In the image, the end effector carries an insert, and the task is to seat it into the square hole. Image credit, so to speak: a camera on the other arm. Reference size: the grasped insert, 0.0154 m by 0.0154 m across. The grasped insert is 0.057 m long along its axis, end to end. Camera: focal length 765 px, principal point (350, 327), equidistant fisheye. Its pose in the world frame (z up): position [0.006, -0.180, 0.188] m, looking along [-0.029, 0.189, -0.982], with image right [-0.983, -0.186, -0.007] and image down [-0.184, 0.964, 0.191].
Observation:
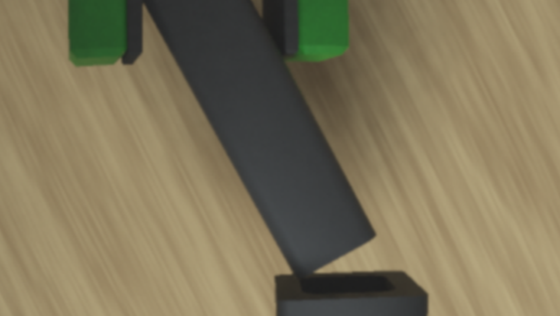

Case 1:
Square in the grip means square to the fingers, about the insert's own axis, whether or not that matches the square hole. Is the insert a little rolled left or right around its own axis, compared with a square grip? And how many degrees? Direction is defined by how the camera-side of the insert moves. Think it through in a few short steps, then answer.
Across its leading end, its midline runs from (293, 273) to (371, 230)
Square in the fingers, that would run from (295, 274) to (368, 229)
So it's rolled about 14° left
So: 14 deg left
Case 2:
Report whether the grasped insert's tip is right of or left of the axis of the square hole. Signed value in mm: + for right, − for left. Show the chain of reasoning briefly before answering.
Leading end at (332, 251), square hole at (346, 284)
Gap along the axis ≈ 5.9 mm
Pushed straight in, it lands at (333, 285)
Its miss has a component of 13.1 px left
Scale that way ≈ 5.76 px/mm
Offset = 13.1 / 5.76 = 2.3 mm
So: -2.3
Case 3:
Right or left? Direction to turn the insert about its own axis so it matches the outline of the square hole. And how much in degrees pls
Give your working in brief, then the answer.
Across its leading end, its midline runs from (293, 273) to (371, 230)
Matched to the square hole, that would run from (293, 272) to (371, 230)
So it's rolled about 2° right
So: 2 deg left
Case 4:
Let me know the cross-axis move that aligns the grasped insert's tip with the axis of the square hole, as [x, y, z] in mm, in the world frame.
[-2.2, -0.5, -0.7]
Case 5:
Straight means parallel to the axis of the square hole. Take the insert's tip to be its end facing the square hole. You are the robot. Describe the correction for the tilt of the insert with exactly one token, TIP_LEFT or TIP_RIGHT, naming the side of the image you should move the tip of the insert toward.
TIP_LEFT
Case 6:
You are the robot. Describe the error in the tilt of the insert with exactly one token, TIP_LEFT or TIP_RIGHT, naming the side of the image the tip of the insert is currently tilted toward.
TIP_RIGHT
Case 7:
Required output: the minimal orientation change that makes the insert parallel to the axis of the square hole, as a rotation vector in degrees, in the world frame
[5, 0, -27]
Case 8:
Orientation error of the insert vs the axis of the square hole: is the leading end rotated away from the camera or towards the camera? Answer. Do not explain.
Away
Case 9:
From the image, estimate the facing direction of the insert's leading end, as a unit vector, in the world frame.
[-0.61, 0.78, -0.13]
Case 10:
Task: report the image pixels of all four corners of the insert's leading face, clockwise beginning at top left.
(290, 265), (364, 224), (379, 236), (296, 281)
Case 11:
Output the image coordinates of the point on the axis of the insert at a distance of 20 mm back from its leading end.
(276, 149)
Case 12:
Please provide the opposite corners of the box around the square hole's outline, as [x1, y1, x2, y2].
[298, 274, 399, 294]
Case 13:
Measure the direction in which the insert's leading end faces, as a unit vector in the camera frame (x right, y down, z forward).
[0.46, 0.84, 0.29]
